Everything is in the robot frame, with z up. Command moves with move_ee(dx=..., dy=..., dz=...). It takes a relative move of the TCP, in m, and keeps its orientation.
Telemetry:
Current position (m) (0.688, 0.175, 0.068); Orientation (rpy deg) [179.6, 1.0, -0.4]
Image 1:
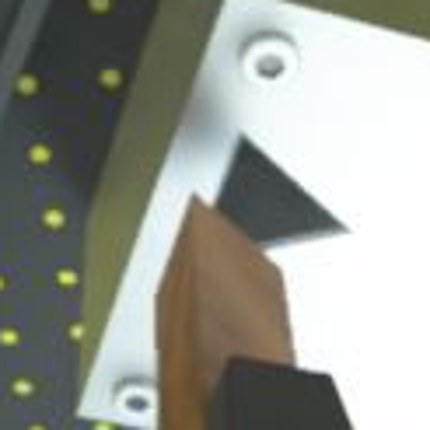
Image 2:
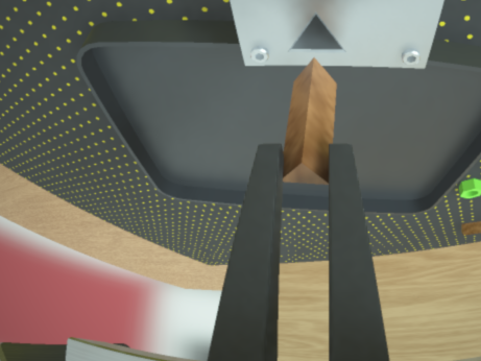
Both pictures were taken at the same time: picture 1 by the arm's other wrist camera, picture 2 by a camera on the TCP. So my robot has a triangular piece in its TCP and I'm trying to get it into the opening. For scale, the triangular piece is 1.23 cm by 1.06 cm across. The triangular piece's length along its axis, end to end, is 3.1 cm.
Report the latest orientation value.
[179.6, 1.0, -0.4]
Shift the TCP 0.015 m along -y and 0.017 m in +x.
move_ee(dx=0.017, dy=-0.015, dz=0.000)
